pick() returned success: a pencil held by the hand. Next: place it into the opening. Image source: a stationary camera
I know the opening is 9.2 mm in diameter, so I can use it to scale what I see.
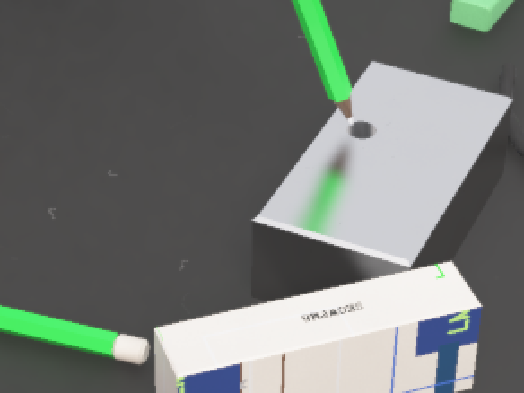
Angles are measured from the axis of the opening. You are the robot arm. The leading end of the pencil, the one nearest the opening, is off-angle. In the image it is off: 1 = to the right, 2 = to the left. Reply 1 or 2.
1
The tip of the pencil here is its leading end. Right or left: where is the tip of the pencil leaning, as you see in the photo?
right
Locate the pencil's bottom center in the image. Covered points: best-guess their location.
x=351, y=123
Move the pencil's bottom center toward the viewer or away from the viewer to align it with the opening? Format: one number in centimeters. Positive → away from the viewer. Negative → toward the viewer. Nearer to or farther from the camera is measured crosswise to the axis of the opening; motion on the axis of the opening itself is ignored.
0.03
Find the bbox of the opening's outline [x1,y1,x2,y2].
[346, 121, 376, 138]
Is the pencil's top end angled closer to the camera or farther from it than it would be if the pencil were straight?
It's angled closer to the camera.
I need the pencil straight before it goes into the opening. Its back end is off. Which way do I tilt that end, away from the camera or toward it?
Away from the camera.
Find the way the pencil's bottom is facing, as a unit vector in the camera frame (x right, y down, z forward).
[0.27, 0.65, 0.71]
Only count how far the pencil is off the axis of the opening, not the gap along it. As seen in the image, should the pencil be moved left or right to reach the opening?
Right
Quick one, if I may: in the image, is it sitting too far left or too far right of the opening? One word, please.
left
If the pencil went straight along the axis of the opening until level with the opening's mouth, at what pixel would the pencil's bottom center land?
x=351, y=130
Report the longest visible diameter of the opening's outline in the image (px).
30
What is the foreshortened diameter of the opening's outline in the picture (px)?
17
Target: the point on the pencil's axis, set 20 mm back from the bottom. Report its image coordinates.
x=334, y=77
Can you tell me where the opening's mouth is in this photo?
x=361, y=130
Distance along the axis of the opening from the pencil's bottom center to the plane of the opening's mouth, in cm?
0.23 cm
